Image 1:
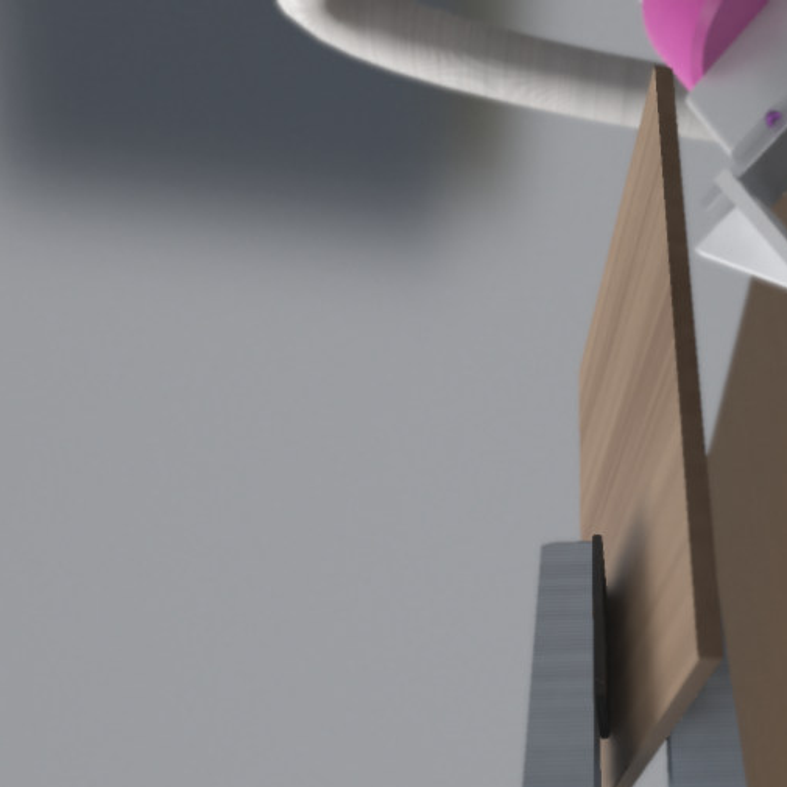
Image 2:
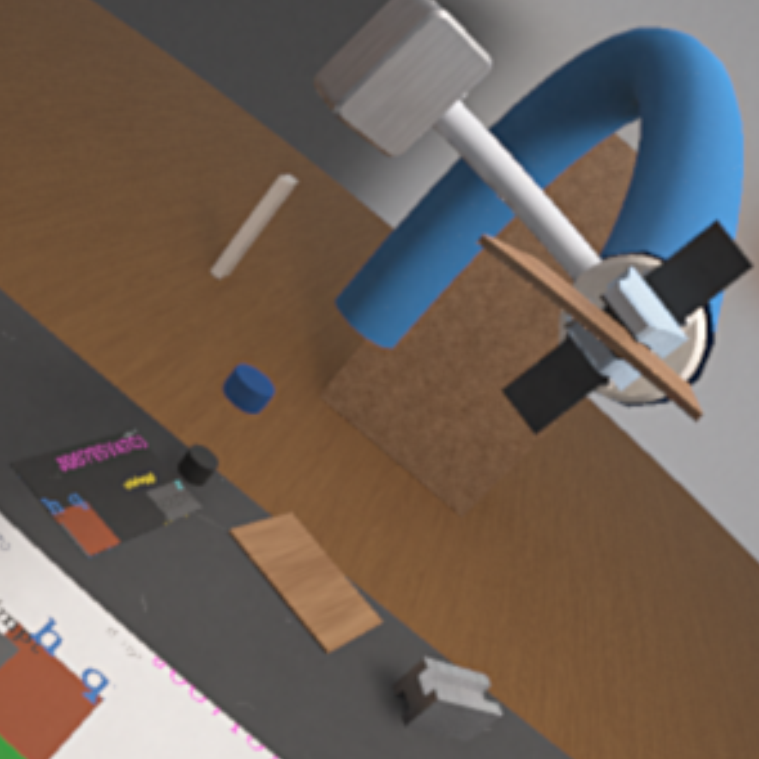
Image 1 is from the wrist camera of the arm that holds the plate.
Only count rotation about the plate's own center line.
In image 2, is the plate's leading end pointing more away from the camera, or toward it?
Toward
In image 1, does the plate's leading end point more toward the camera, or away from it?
Away
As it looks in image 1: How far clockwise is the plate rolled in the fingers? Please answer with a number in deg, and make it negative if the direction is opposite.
13
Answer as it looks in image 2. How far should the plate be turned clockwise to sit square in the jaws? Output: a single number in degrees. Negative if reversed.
13
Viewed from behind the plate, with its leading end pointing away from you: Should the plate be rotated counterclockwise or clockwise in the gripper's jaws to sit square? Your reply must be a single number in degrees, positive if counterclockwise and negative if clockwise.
13
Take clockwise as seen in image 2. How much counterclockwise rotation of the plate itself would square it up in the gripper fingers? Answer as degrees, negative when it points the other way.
-13
